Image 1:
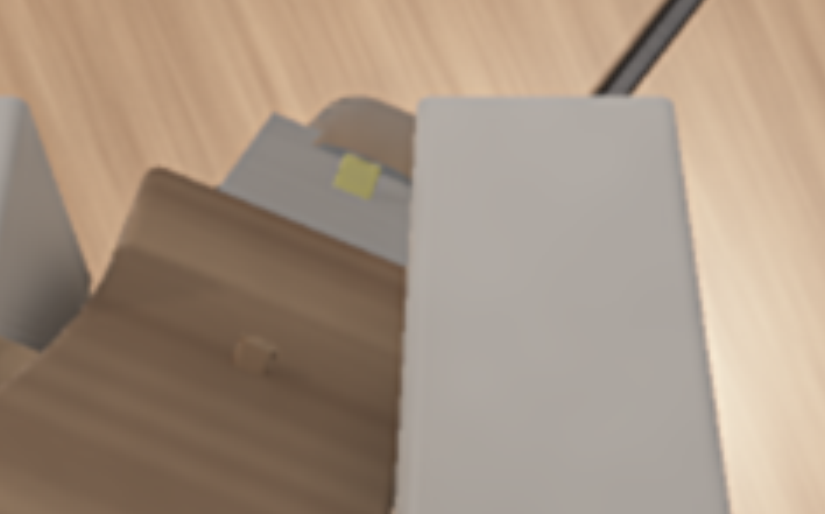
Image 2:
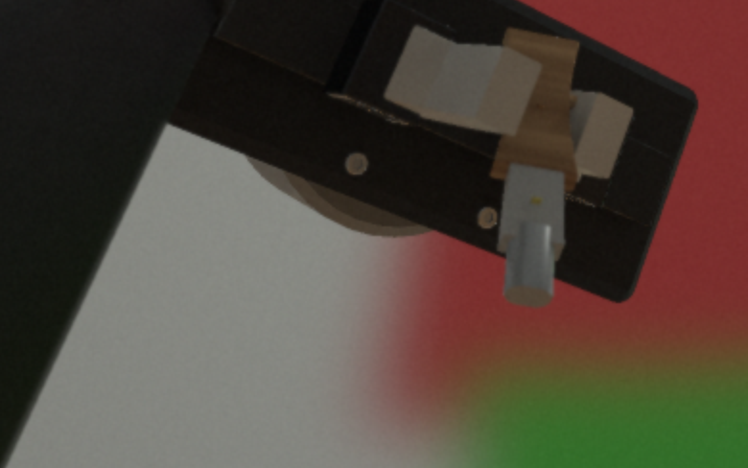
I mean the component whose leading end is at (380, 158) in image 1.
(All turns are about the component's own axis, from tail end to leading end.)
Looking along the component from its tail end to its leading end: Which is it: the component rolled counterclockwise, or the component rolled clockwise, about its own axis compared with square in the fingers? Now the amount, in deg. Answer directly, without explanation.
21° clockwise
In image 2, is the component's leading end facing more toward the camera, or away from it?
Toward
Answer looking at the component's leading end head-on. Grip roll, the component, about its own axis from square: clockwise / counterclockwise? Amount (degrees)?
21° counterclockwise
